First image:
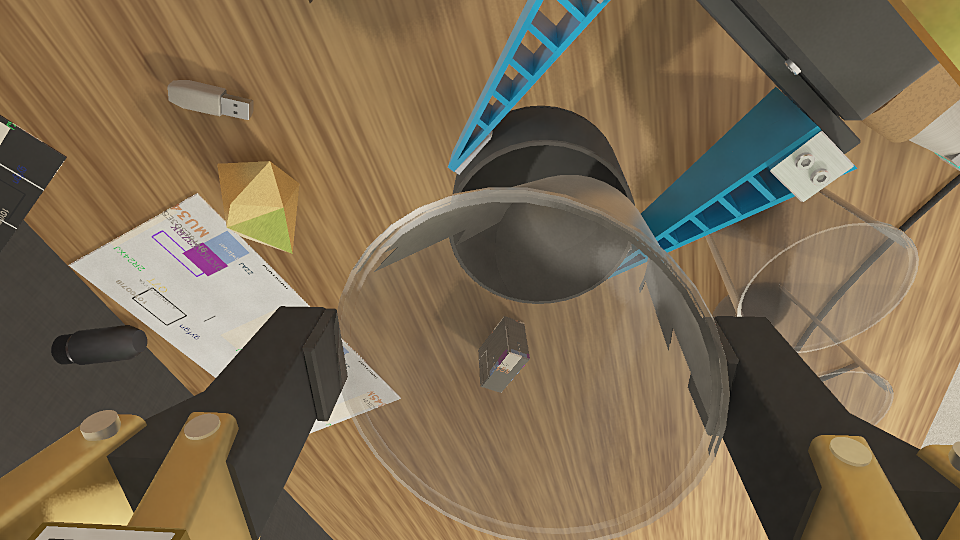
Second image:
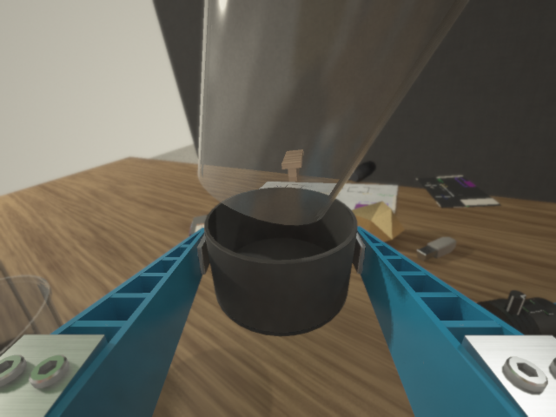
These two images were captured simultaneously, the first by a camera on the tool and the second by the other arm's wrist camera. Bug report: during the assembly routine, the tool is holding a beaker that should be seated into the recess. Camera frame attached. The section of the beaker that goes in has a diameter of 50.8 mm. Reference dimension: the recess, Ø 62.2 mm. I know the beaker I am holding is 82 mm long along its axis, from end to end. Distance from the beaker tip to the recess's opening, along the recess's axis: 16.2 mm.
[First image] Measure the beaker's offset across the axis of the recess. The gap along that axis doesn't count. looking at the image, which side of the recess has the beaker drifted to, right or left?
right
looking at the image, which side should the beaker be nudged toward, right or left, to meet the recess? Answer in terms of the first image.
left
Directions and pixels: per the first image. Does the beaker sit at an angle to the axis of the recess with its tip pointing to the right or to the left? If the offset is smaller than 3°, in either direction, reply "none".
Right
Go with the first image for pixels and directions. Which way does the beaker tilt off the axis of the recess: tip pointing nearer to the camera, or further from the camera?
Further
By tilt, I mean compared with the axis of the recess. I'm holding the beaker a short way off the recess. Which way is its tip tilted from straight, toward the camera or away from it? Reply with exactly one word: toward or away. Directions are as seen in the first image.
away
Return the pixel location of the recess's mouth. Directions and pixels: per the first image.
[540, 230]
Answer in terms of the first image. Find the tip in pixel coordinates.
[568, 253]
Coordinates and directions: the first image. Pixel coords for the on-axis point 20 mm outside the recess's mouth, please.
[543, 261]
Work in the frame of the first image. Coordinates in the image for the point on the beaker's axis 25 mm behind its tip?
[557, 280]
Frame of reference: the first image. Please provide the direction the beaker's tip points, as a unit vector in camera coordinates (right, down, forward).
[0.28, -0.33, 0.90]
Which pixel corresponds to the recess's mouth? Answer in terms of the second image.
[280, 215]
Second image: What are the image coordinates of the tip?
[264, 185]
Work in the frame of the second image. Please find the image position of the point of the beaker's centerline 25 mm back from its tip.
[286, 122]
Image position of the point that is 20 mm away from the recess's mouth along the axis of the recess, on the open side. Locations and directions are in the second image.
[279, 171]
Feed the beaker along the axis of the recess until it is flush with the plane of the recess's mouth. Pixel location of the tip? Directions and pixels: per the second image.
[266, 221]
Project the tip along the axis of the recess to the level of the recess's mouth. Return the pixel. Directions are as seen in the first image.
[564, 228]
